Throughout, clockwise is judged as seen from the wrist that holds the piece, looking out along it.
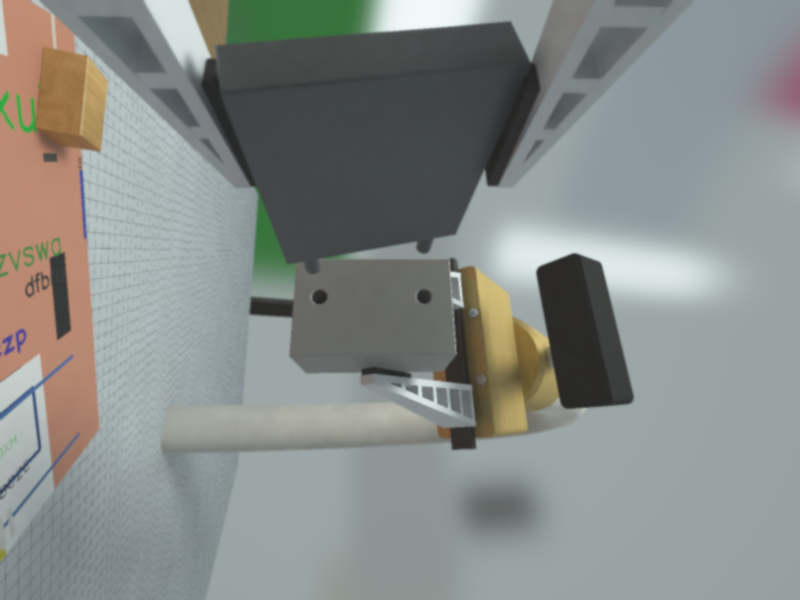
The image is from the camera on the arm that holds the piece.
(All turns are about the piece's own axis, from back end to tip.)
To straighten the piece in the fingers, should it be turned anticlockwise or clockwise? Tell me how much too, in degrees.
12° clockwise
